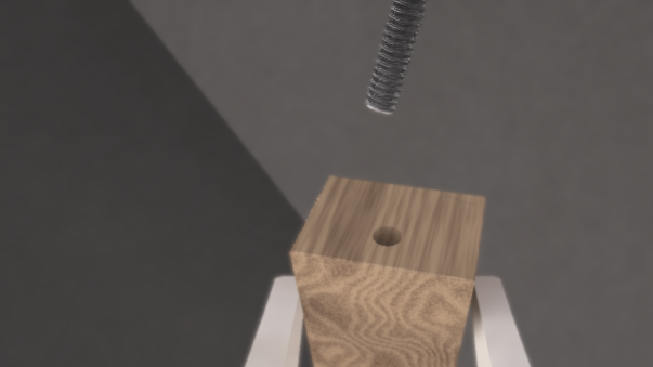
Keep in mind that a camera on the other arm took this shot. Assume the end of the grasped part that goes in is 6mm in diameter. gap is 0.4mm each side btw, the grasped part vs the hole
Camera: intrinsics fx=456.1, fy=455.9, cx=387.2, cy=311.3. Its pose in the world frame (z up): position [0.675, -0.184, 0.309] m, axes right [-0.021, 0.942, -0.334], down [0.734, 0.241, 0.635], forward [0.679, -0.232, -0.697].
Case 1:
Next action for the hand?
Swing the grasped part's back end 17.1° to the left and 9.8° toward the viewer, pivoting on its tip. Shift the grasped part 1.7 mm to the right and 0.7 mm toward the viewer. Then push it straight in.
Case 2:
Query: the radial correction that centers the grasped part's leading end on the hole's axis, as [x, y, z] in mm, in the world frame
[0.1, 1.8, 0.0]
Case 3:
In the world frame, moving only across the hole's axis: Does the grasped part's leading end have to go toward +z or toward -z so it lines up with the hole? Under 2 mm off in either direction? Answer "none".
none
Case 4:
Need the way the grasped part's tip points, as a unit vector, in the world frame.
[0.96, -0.25, 0.13]
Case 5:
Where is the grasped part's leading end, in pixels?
(379, 107)
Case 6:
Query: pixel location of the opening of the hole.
(387, 236)
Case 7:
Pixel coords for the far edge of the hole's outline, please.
(387, 226)
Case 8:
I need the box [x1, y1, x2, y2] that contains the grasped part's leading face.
[363, 100, 394, 114]
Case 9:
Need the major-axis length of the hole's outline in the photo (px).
29
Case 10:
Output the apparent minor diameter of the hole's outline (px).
19
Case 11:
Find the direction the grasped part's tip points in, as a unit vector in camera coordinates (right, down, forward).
[-0.30, 0.73, 0.62]
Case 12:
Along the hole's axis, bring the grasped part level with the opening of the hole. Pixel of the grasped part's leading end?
(380, 234)
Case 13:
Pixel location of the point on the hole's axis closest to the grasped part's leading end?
(388, 109)
